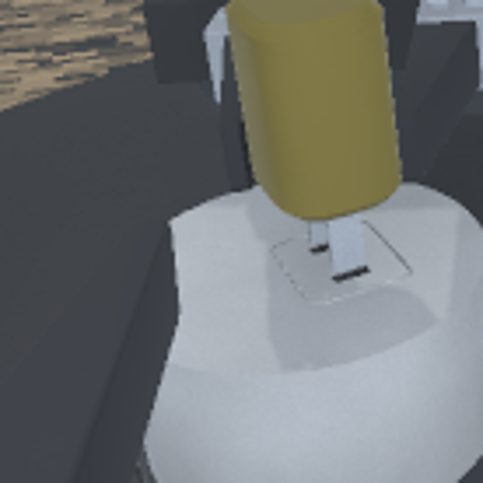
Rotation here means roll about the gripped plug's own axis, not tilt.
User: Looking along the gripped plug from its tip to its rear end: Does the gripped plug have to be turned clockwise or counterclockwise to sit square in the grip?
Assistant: Counterclockwise
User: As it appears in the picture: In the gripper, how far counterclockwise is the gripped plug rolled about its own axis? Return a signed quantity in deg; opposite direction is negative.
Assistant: 29
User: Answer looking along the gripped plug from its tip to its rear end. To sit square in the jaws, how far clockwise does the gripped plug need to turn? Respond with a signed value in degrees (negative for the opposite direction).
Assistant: -29
